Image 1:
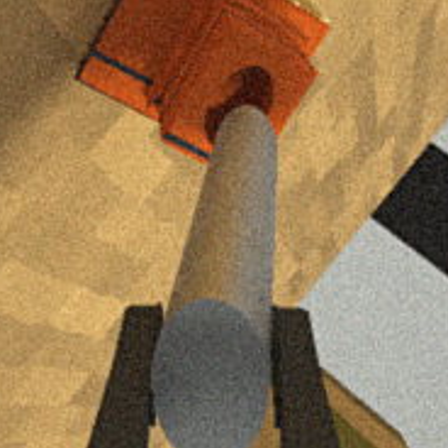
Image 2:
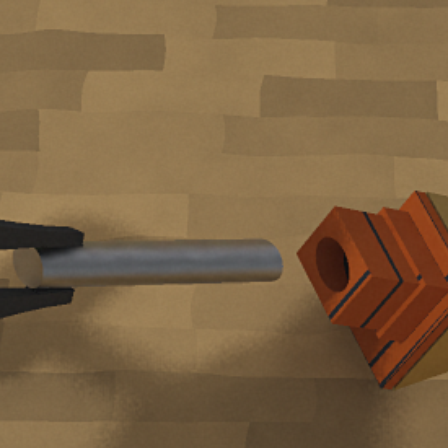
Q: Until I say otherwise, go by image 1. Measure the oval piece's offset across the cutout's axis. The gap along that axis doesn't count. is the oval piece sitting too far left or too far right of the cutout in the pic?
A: too far left
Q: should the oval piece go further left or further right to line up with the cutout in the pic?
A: further right
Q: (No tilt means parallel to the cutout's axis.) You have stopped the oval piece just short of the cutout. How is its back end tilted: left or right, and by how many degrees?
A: Left, 8°
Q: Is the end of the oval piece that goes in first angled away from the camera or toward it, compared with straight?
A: away
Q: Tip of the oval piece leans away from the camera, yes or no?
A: Yes
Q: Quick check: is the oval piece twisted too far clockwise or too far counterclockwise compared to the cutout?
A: counterclockwise
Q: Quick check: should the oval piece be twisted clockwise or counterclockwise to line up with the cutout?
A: clockwise
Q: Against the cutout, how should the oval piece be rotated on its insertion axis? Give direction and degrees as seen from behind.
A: Clockwise 30°
